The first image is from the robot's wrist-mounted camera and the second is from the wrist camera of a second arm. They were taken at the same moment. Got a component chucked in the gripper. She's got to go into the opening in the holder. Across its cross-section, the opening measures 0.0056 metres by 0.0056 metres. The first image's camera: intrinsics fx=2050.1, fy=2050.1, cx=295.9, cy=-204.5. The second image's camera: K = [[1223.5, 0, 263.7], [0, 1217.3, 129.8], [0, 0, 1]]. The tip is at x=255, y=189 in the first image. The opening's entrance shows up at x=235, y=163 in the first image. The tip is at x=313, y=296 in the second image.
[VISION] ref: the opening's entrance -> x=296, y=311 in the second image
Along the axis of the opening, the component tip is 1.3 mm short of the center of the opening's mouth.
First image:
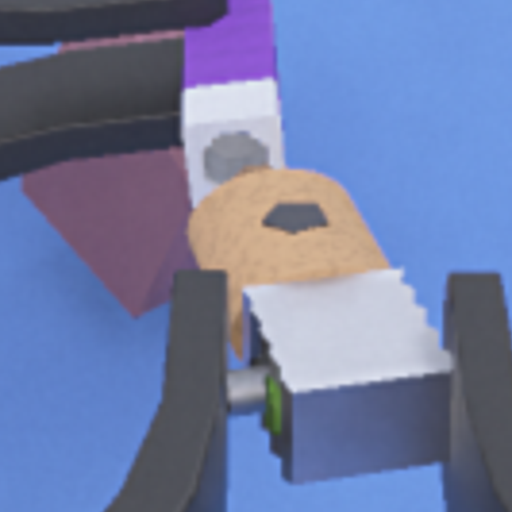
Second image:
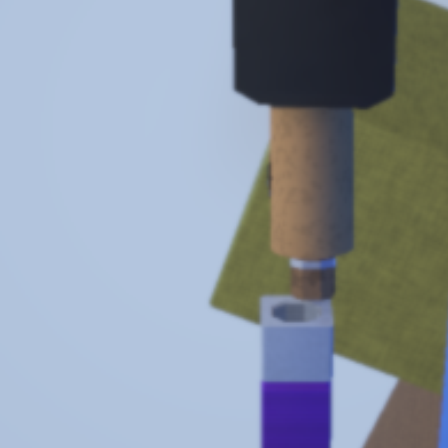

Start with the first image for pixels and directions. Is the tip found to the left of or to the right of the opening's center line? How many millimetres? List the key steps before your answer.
Tip at x=255, y=189, opening at x=235, y=163
Gap along the axis ≈ 1.3 mm
Pushed straight in, it lands at x=254, y=182
Its miss has a component of 18.6 px to the right
Scale that way ≈ 11.09 px/mm
Offset = 18.6 / 11.09 = 1.7 mm
So: right, 1.7 mm
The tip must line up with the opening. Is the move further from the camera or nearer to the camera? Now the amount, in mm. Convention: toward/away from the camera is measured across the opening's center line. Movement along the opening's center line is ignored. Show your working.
The first image: tip at x=255, y=189, opening at x=235, y=163
The second image: tip at x=313, y=296, opening at x=296, y=311
Let g be the gap along the axis, d the offset away from the first image's camera, and s the offset to the right in the first image
s ≈ 1.7 mm
In the first image it looks 2.4 mm out along the axis: 0.48 g + 0.88 d - 0.01 s = 2.4
In the second image it looks 1.8 mm out along the axis: 0.9 g - 0.02 d + 0.43 s = 1.8
Solving: g = 1.2 mm, d = 2.1 mm
So: nearer, 2.1 mm
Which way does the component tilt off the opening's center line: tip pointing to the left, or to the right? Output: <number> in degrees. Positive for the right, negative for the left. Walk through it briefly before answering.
Tip at x=255, y=189
30 mm back along its center line: x=342, y=367
If it were straight, that would be at x=264, y=385
The difference has a component of 78.3 px to the right
At about 13.14 px/mm, that's 78.3 / 13.14 = 6.0 mm
Its tail end leans asin(6.0 / 30) = 12° that way, so its tip points to the left
So: -12
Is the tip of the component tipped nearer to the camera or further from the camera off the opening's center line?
further
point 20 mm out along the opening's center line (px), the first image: x=239, y=283
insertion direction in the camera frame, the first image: [-0.04, -0.32, 0.95]
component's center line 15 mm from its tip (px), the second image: x=312, y=175
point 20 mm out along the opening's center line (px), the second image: x=297, y=156
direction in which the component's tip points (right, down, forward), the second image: [0.01, 1.00, 0.10]
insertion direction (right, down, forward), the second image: [0.00, 0.96, 0.29]
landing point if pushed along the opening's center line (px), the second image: x=313, y=305
